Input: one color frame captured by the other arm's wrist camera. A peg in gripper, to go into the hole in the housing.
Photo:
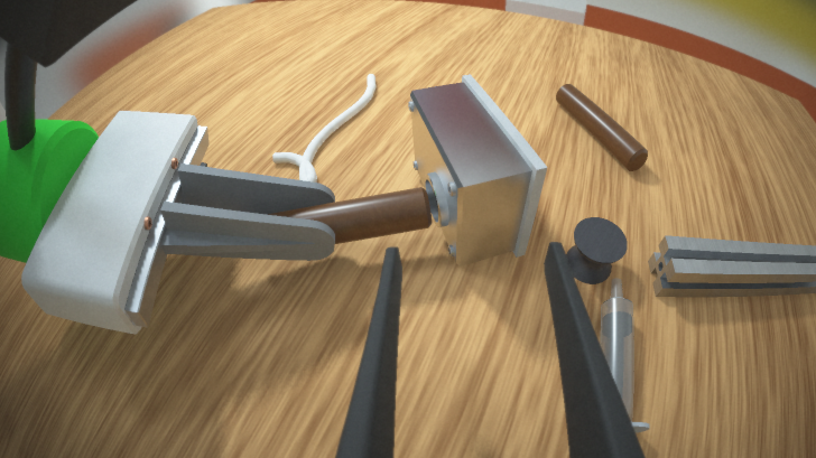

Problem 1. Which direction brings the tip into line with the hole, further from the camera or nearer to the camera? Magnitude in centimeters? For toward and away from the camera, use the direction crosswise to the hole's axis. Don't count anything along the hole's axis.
Can't tell exactly from this view: probably between 0.20 cm nearer and 0.90 cm further. A closer look or another angle would help.

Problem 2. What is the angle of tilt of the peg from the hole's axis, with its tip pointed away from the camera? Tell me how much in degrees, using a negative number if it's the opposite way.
-6.0

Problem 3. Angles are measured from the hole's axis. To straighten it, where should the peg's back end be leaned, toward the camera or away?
It should be leaned toward the camera.

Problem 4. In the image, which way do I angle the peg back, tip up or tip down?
Tip up

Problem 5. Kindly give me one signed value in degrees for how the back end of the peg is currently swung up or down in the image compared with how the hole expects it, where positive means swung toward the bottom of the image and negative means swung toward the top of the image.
-3.7°
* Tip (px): (428, 206)
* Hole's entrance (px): (431, 201)
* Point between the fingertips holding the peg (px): (334, 223)
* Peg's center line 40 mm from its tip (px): (334, 223)
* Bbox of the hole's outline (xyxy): [425, 179, 438, 222]
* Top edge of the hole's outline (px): (426, 179)
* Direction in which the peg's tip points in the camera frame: [0.98, -0.17, 0.12]
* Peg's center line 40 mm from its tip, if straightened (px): (334, 229)
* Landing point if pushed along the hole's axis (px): (433, 205)
